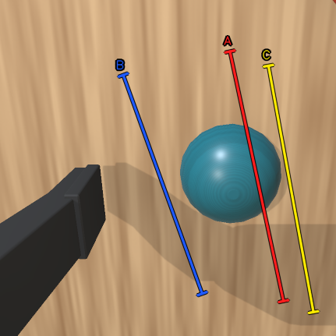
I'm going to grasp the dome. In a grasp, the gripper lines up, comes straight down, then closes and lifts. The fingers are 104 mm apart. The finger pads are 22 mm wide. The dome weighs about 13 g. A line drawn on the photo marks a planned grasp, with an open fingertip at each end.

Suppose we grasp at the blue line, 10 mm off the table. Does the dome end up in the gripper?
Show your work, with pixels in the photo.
Open fingertips: (123, 75) and (202, 293)
Way in: clear.
The fingers overlap it by 5 mm from their tips.
They meet a corner or a slope.
That's too steep for friction to hold.
Answer: No.
